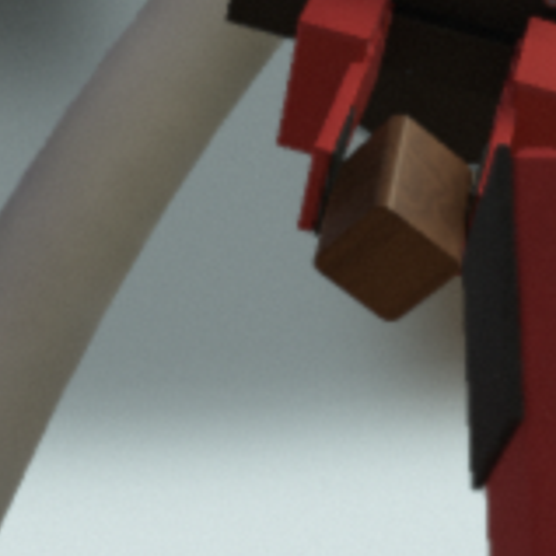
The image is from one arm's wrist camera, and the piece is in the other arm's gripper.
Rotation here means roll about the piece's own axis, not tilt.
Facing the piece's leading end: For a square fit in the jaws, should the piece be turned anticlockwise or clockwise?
Anticlockwise
